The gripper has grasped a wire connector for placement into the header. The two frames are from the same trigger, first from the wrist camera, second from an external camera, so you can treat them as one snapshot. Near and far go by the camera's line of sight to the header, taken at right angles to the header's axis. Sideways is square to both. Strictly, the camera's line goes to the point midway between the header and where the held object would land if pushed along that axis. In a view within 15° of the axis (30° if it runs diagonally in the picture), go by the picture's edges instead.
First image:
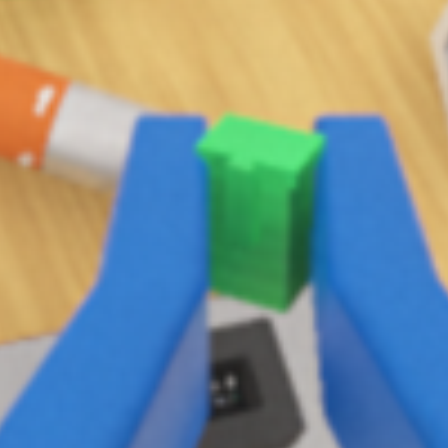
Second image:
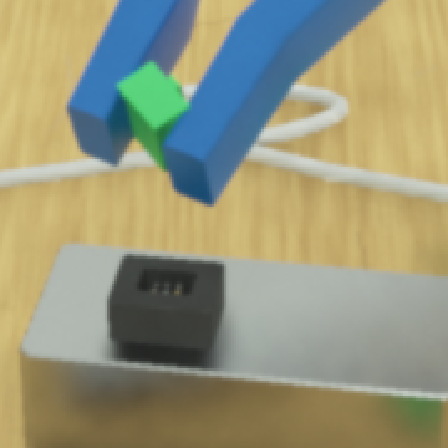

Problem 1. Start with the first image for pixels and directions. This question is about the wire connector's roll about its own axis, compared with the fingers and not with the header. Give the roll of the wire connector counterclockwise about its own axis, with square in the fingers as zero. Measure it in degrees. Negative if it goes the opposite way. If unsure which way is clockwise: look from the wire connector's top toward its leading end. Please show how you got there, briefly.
Across its leading end, its midline runs from [220, 276] to [299, 299]
Square in the fingers, that would run from [215, 287] to [303, 287]
So it's rolled about 27° clockwise
Answer: -27
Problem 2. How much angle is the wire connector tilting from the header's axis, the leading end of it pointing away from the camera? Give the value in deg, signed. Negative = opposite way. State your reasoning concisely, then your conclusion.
Leading end at [259, 287]
10 mm back along its center line: [260, 206]
If it were straight, that would be at [280, 248]
The difference has a component of 33.8 px away from the camera
At about 9.13 px/mm, that's 33.8 / 9.13 = 3.7 mm
Its top leans asin(3.7 / 10) = 22° that way, so its leading end points towards the camera
Answer: -22
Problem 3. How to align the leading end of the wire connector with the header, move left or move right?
Right
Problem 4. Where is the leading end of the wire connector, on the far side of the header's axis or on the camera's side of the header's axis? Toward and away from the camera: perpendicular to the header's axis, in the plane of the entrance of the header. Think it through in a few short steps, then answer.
The first image: leading end at [259, 287], header at [219, 389]
The second image: leading end at [164, 145], header at [166, 281]
Let g be the gap along the axis, d the offset away from the first image's camera, and s the offset to the right in the first image
s ≈ -1.7 mm
In the first image it looks 11.0 mm out along the axis: 0.36 g + 0.93 d + 0.01 s = 11.0
In the second image it looks 22.9 mm out along the axis: 0.83 g - 0.31 d + 0.46 s = 22.9
Solving: g = 28.8 mm, d = 0.7 mm
Answer: Far side
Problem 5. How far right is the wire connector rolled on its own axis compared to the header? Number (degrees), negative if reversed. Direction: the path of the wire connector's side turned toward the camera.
-46
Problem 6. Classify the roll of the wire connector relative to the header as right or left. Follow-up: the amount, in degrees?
46° left
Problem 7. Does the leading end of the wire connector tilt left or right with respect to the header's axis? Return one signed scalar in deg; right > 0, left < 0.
+22
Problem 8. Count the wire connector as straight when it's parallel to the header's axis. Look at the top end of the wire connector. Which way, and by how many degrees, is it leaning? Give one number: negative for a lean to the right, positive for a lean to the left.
+22°
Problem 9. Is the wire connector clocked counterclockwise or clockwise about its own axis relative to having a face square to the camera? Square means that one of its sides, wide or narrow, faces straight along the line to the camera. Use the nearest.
Clockwise
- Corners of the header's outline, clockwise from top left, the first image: [174, 370], [248, 353], [265, 407], [190, 425]
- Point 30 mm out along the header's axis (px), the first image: [273, 298]
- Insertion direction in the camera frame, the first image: [-0.18, 0.41, 0.89]
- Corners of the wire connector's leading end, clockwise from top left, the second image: [133, 137], [164, 116], [195, 152], [164, 174]
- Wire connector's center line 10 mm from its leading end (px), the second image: [158, 116]
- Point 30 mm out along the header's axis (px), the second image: [162, 133]
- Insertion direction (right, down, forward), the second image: [0.08, 0.88, 0.48]
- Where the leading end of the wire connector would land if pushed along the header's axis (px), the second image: [168, 287]
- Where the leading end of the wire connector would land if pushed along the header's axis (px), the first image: [210, 376]
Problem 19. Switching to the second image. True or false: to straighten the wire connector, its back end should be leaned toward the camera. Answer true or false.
false
